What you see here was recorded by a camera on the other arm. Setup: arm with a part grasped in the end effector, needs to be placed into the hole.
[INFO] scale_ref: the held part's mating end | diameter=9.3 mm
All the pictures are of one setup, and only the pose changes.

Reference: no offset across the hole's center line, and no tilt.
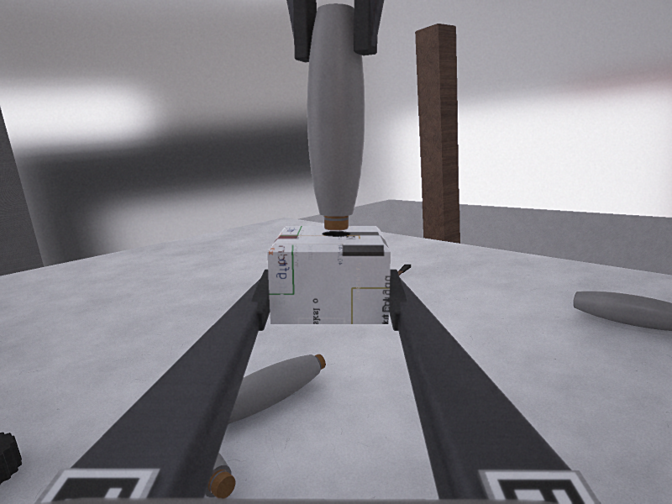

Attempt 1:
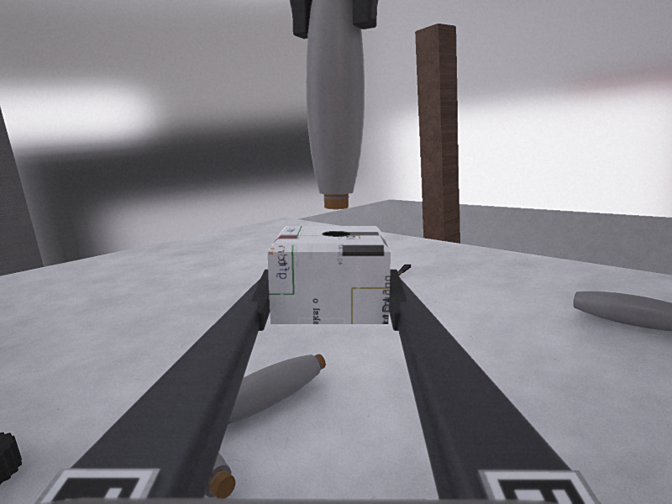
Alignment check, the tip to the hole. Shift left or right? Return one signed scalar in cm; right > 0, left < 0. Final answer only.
-0.01

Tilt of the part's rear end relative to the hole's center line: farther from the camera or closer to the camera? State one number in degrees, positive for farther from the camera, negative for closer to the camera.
0

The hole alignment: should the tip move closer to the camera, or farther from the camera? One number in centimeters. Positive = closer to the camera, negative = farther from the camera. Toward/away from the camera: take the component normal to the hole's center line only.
-0.04

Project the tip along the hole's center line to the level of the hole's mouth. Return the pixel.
(336, 233)

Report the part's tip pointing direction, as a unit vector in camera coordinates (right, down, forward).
[0.01, 0.97, 0.24]

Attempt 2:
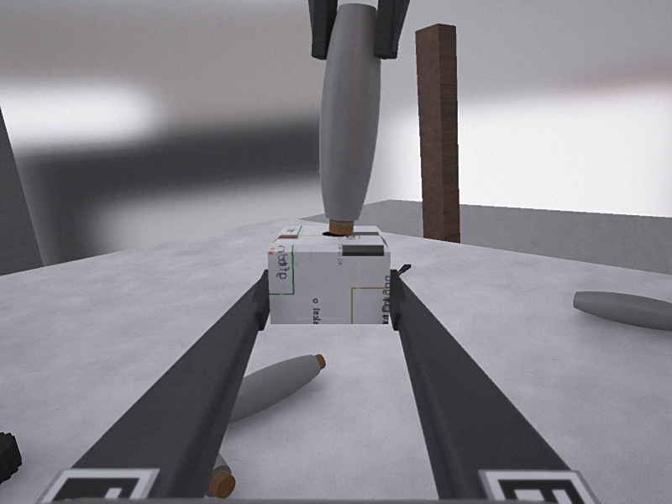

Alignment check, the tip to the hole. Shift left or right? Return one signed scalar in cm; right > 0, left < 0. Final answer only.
-0.18

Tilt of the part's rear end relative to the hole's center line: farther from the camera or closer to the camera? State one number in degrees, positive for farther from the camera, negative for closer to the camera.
-2

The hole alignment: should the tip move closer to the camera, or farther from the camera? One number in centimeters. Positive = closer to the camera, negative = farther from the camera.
-0.21

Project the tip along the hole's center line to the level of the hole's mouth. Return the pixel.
(340, 234)

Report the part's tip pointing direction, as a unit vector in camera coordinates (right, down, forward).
[-0.07, 0.96, 0.28]

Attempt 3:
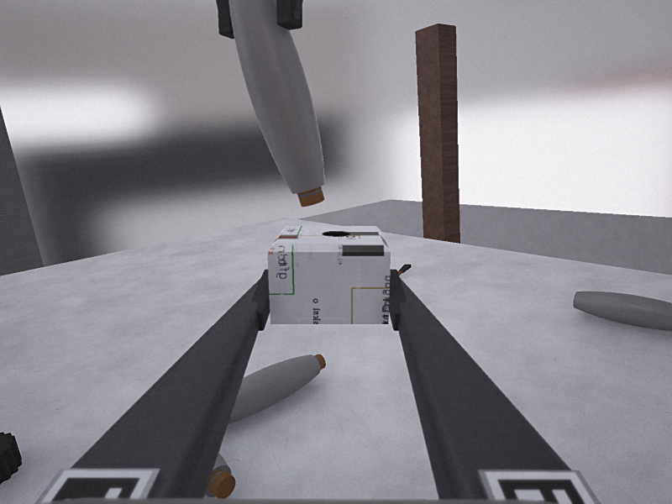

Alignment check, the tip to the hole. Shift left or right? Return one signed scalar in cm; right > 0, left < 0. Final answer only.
0.87

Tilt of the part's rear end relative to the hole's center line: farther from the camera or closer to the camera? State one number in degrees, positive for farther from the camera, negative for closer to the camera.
-1

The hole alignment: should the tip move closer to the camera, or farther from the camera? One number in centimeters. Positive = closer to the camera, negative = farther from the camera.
-0.10

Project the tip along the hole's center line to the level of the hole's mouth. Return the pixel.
(313, 234)

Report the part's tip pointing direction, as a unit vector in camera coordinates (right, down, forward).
[0.28, 0.92, 0.27]

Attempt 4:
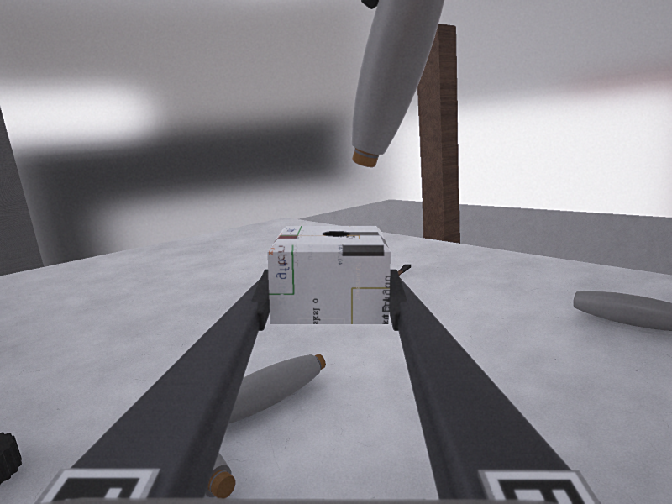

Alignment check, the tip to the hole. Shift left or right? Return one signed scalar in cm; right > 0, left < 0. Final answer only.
-1.03

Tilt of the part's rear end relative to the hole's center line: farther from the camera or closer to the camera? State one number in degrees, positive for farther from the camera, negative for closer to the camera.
-15

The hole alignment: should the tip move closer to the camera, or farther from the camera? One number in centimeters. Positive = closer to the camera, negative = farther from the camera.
0.22

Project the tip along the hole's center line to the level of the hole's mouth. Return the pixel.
(362, 232)

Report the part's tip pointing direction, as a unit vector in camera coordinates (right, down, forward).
[-0.25, 0.84, 0.48]
